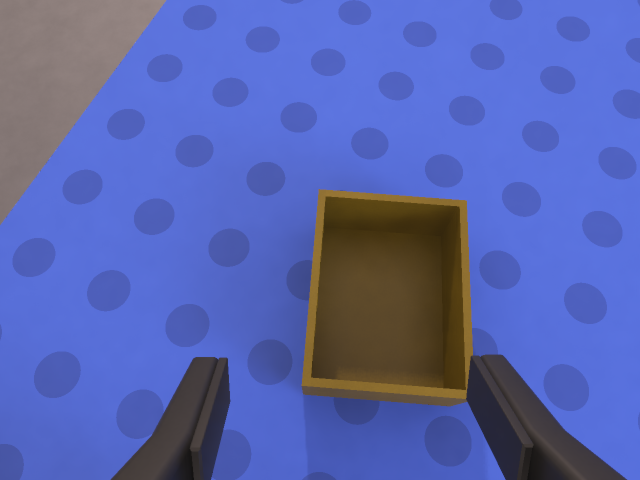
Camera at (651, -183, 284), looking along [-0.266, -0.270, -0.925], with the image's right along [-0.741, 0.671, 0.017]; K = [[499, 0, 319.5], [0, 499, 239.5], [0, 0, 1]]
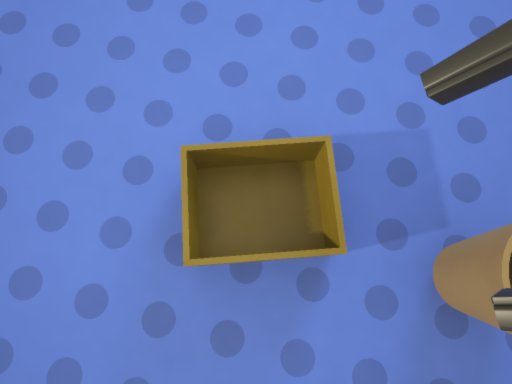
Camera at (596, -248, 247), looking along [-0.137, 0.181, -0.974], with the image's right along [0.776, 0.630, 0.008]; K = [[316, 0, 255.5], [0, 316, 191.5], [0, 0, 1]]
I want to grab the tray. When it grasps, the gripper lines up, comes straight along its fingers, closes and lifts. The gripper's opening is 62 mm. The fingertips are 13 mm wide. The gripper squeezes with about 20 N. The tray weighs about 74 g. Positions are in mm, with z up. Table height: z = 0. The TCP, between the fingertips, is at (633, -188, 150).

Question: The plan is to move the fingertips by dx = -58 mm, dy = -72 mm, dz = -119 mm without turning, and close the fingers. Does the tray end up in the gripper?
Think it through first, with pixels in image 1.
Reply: Open fingertips: (263, 232) and (376, 232)
Their height above the table: 31 mm
Way in: clear.
The fingers overlap it by 21 mm from their tips.
Width at the pads: 5 mm
Once gripped, the pads press on it head-on.
Weight: about 74 g
Center of mass: (383, 300)
The pads can hold that.
Answer: Yes

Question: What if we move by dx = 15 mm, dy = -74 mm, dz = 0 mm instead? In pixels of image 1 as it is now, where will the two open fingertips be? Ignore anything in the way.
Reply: (31, 218) and (244, 218)

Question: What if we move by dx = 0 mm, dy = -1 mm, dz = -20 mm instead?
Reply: (238, 385) and (446, 383)

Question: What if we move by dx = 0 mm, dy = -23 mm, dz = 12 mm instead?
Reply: (164, 302) and (411, 300)

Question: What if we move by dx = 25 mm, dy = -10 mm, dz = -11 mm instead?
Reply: (138, 421) and (367, 418)

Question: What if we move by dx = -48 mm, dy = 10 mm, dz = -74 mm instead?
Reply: (362, 340) and (510, 339)

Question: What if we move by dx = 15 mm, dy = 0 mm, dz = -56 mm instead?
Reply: (219, 427) and (394, 425)
